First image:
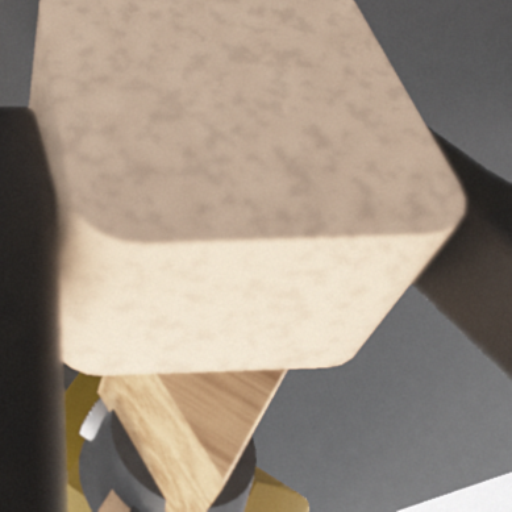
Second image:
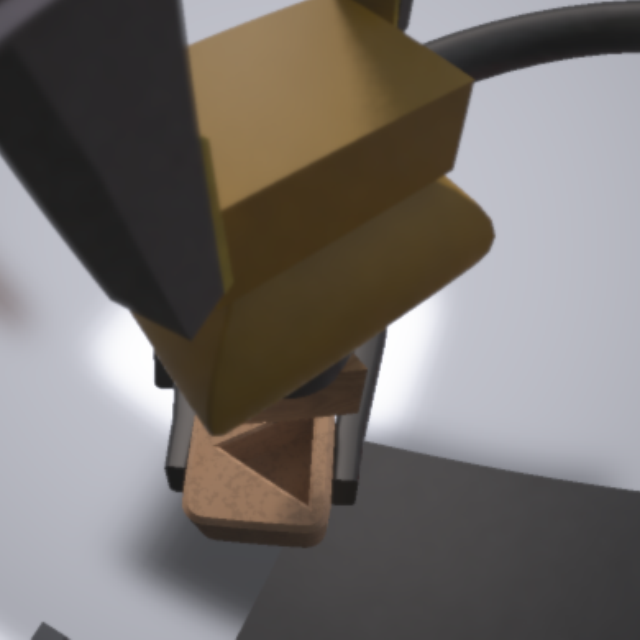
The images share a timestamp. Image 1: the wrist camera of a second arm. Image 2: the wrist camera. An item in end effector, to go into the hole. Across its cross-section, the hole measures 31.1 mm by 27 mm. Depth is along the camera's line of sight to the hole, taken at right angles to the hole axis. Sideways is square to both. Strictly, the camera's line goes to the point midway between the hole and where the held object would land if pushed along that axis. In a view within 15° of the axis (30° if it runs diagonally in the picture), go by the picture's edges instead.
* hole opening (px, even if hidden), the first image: (216,244)
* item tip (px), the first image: (215,377)
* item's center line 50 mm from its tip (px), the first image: (155,488)
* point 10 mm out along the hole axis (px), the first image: (200,282)
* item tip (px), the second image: (294,389)
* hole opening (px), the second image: (280,451)
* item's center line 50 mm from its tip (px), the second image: (289,281)
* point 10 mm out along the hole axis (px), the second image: (279,440)
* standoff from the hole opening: 24 mm
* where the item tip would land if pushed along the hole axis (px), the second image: (295,422)
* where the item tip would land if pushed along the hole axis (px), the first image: (257,298)
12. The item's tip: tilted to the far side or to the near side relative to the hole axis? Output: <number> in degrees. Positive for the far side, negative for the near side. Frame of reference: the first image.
0
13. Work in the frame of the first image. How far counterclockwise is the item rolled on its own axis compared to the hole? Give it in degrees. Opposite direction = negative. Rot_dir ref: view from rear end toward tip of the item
40
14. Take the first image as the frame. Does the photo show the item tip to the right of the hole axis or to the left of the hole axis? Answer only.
right
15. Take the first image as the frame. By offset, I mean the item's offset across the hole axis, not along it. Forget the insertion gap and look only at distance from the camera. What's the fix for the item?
Move it away from the camera.
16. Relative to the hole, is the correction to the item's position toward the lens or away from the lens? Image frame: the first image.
Away from the lens
